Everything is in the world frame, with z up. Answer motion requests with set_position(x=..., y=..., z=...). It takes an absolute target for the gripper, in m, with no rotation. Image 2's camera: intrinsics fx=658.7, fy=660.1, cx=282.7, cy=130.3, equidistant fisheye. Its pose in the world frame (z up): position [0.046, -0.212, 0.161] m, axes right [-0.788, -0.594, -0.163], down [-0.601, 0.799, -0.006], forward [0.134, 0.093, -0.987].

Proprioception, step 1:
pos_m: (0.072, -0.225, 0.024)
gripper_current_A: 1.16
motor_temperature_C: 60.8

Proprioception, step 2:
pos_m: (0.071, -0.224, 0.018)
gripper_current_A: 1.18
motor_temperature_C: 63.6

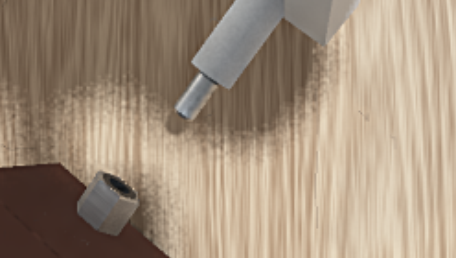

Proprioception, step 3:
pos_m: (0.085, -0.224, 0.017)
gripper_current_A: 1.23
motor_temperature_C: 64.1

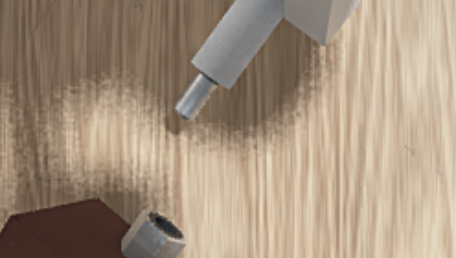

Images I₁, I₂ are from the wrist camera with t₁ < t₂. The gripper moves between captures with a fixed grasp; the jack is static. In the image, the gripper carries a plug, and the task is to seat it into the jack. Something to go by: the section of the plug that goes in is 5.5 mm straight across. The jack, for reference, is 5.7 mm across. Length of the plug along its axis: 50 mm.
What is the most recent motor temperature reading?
64.1 C

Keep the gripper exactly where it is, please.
set_position(x=0.085, y=-0.224, z=0.017)

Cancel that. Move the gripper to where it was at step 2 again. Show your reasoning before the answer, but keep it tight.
Now at (0.085, -0.224, 0.017)
Move by (-0.014, 0.000, 0.001)
x: 0.085 - 0.014 = 0.071
y: -0.224 + 0.000 = -0.224
z: 0.017 + 0.001 = 0.018
Final answer: set_position(x=0.071, y=-0.224, z=0.018)
